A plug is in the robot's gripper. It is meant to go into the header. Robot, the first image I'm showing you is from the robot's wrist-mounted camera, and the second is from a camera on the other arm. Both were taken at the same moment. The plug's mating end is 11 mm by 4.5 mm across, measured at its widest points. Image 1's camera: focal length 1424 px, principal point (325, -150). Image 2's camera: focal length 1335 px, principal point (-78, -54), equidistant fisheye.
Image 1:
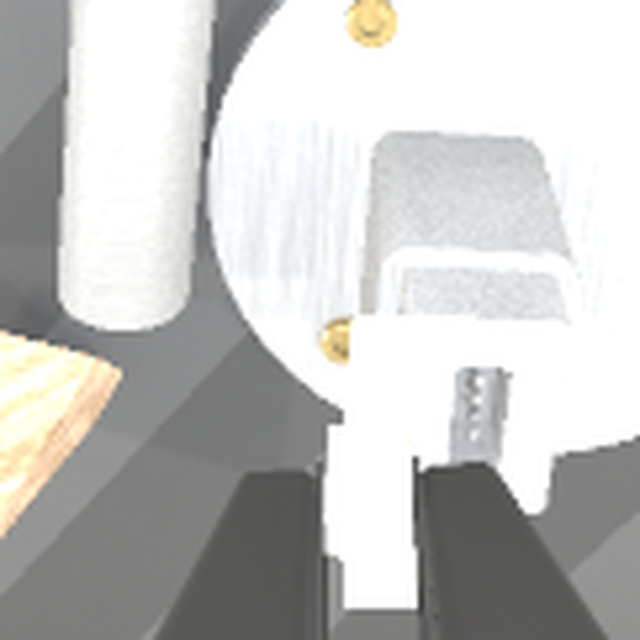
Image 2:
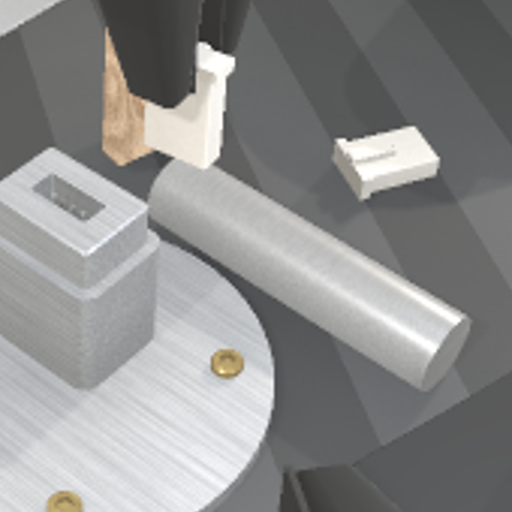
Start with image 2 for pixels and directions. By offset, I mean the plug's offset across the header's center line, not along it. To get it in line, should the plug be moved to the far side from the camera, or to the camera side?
To the far side from the camera, 1.1 mm.

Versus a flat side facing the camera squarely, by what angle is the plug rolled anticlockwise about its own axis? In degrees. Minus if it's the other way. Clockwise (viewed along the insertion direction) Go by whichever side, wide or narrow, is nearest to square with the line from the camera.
-30

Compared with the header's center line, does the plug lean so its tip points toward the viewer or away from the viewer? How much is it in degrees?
4° toward

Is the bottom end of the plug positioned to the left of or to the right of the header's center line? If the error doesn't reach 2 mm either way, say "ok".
Right

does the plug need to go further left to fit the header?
yes

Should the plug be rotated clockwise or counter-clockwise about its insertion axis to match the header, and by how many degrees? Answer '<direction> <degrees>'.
clockwise 6

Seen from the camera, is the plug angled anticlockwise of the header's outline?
Yes

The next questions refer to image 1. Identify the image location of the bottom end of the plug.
(383, 367)

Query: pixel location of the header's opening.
(478, 420)

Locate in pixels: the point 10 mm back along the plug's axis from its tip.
(380, 459)

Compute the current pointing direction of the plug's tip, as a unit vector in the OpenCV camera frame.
[0.06, -0.34, 0.94]

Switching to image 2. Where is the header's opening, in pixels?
(68, 197)

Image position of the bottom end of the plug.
(181, 151)

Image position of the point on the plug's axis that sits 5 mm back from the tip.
(183, 123)

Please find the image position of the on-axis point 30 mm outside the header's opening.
(65, 40)

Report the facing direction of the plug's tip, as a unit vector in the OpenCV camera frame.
[0.05, 0.88, 0.47]

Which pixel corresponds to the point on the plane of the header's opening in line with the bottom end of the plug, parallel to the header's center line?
(178, 203)

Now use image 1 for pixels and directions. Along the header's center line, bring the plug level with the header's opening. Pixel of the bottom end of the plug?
(378, 287)

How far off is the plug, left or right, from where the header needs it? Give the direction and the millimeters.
7.5 mm left
